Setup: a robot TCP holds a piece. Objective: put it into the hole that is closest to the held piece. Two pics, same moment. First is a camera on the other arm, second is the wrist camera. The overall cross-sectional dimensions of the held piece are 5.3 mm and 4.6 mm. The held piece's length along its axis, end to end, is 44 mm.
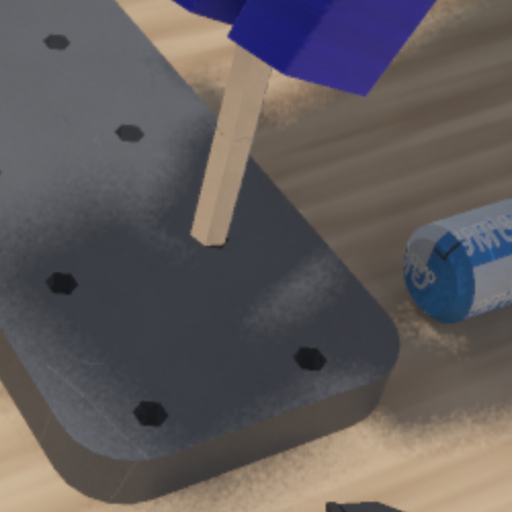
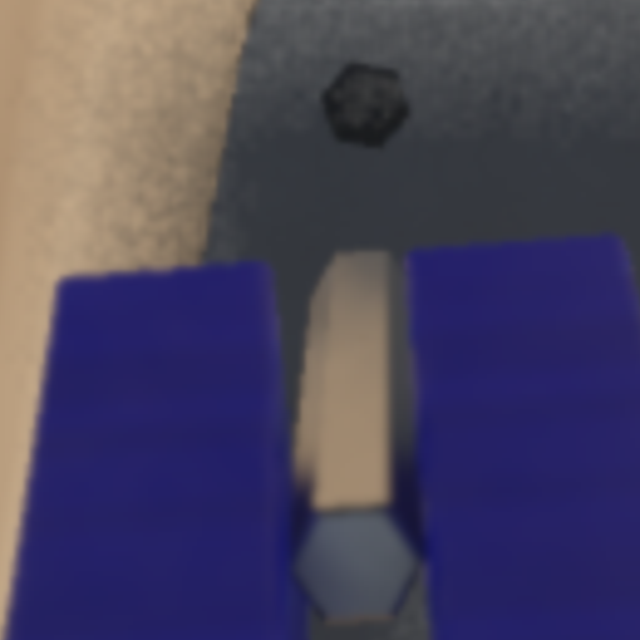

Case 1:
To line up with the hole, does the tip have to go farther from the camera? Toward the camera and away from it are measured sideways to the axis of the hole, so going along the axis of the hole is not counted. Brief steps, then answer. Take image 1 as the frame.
Tip at [209, 234], hole at [150, 413]
Gap along the axis ≈ 36.6 mm
Pushed straight in, it lands at [167, 408]
Its miss has a component of 9.1 px farther from the camera
Scale that way ≈ 4.9 px/mm
Offset = 9.1 / 4.9 = 1.9 mm
Answer: no

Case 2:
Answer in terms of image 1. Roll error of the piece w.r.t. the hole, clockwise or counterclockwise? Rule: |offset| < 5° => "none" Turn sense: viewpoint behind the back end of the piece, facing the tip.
counterclockwise
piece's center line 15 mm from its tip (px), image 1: [231, 147]
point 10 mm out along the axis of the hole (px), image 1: [160, 371]
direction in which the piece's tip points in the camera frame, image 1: [-0.07, 0.60, 0.80]
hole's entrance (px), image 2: [365, 105]
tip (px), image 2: [363, 294]
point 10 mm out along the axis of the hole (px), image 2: [367, 137]
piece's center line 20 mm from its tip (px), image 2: [360, 397]
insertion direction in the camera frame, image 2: [0.03, -0.28, 0.96]
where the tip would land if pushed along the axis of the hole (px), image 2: [355, 152]

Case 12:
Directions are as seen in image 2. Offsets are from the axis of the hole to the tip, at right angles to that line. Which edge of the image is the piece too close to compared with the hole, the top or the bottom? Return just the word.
bottom

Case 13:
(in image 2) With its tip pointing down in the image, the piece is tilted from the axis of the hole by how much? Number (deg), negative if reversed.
1
